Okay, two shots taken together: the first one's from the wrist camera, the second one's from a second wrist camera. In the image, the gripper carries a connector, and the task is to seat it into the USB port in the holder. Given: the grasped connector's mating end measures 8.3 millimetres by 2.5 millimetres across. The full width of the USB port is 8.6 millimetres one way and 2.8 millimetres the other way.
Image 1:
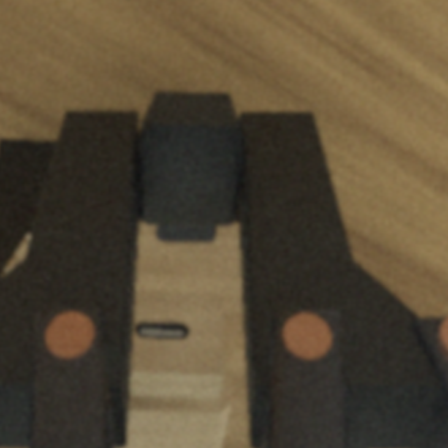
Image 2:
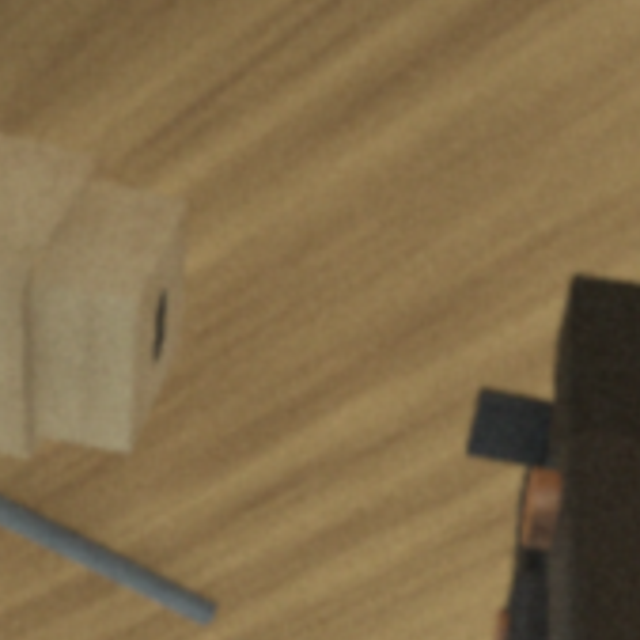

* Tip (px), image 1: (185,235)
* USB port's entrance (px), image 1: (162,330)
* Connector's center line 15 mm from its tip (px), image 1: (189,167)
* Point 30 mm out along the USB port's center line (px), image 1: (173,218)
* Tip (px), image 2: (471,421)
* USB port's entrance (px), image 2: (160,327)
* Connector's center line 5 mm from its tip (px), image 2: (526,431)
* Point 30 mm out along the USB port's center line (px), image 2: (495,399)
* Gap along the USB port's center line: 0.0284 m
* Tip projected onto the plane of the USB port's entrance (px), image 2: (153,353)
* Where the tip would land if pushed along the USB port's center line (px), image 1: (173,339)
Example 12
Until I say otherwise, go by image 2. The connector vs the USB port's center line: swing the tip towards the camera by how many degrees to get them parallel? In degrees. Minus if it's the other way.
2
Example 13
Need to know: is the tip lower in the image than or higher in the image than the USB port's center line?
Lower
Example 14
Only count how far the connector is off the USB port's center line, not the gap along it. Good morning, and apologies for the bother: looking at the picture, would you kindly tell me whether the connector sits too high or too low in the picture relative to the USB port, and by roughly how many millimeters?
Too low, by 2.3 mm
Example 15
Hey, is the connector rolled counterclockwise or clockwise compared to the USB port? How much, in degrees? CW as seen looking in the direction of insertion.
0 degrees
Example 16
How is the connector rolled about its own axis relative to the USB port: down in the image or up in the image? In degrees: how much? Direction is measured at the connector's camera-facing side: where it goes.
0 degrees
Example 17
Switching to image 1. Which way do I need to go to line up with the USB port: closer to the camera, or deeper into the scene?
Deeper into the scene.
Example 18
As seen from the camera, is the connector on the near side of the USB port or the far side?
near
